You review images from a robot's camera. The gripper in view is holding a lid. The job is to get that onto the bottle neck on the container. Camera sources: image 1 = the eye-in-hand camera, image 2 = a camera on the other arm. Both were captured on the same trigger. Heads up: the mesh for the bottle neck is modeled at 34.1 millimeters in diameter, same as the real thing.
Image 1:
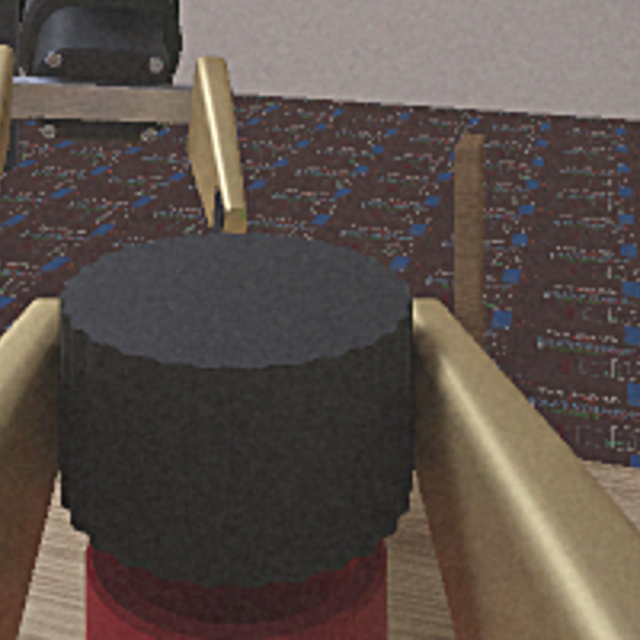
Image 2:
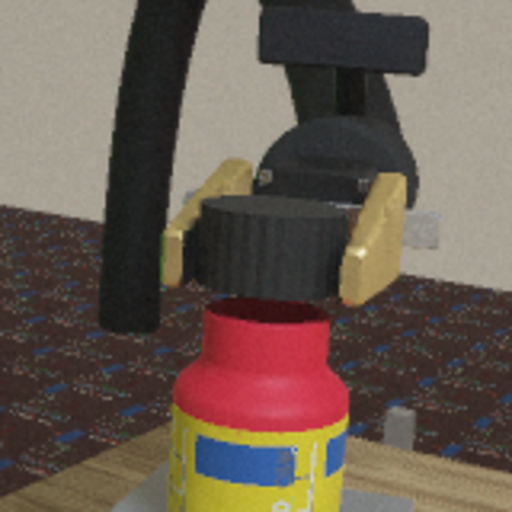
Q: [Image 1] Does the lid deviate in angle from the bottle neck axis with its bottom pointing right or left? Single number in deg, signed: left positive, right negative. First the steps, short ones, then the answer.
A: Bottom at (236, 473)
20 mm back along its center line: (236, 297)
If it were straight, that would be at (235, 297)
The difference has a component of 0.5 px right
At about 8.8 px/mm, that's 0.5 / 8.8 = 0.1 mm
Its top leans asin(0.1 / 20) = 0° that way
Answer: 0
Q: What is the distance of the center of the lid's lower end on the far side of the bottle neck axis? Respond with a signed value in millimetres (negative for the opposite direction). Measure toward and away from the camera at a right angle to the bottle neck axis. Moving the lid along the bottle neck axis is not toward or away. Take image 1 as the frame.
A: 0.0
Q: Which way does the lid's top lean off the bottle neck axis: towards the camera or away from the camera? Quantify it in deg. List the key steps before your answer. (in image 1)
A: Bottom at (236, 473)
20 mm back along its center line: (236, 297)
If it were straight, that would be at (235, 297)
The difference has a component of 0.0 px towards the camera
At about 3.43 px/mm, that's 0.0 / 3.43 = 0.0 mm
Its top leans asin(0.0 / 20) = 0° that way
Answer: 0°
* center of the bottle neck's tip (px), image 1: (236, 539)
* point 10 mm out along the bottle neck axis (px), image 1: (236, 451)
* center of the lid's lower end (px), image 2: (269, 283)
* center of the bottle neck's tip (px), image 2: (267, 310)
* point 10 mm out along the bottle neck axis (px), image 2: (270, 274)
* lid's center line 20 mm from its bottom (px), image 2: (274, 209)
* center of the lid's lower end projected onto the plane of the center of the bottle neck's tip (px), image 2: (267, 310)
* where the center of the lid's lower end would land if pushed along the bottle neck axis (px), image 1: (236, 539)
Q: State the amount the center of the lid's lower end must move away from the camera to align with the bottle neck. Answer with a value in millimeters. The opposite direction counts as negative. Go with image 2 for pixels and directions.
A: 0.0
